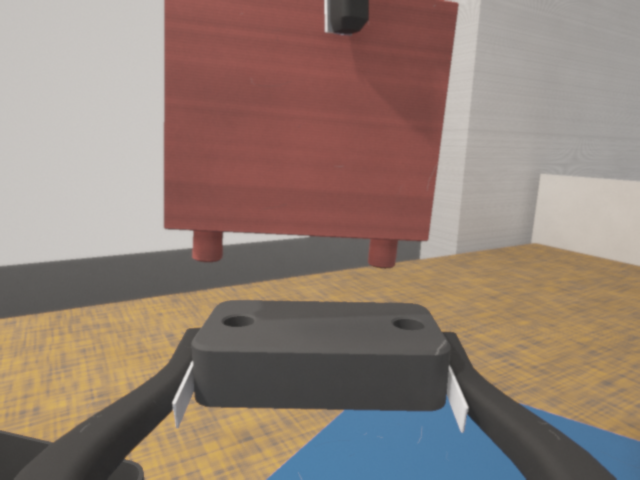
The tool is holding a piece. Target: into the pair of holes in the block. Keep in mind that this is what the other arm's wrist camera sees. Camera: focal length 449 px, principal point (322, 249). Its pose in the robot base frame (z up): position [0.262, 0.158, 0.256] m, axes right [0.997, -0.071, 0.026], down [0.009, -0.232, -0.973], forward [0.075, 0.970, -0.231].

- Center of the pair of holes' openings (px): (323, 321)
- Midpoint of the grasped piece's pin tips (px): (297, 262)
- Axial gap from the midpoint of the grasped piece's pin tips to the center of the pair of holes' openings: 16.6 mm
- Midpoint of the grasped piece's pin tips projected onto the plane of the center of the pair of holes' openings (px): (297, 320)
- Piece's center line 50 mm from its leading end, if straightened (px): (297, 62)

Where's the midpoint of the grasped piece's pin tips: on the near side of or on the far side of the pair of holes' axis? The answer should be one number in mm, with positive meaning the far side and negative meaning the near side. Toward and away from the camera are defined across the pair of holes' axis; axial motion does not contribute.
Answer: 0.6

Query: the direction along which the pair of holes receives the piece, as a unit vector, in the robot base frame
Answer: [0.01, 0.00, -1.00]

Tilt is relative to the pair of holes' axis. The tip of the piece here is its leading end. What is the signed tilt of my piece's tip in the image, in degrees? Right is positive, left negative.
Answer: -4°

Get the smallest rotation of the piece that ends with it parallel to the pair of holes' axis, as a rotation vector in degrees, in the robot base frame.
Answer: [1, -4, 0]

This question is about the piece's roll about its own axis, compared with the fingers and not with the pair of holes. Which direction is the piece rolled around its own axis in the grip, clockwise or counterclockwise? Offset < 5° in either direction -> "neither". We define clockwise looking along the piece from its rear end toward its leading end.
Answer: Clockwise

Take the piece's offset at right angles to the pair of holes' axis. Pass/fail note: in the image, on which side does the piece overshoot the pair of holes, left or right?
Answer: Left

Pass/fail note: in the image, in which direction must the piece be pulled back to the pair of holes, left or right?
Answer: Right

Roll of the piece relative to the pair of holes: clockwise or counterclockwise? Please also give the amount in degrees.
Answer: Counterclockwise, 9°

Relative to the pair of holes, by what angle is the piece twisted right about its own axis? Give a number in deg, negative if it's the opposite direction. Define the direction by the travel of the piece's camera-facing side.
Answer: 9

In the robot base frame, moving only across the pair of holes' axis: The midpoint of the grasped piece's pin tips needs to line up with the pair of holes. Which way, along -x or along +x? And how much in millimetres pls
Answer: +x, 7.3 mm

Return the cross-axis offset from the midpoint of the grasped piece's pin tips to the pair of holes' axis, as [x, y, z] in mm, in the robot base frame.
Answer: [7.3, -0.9, 0.1]
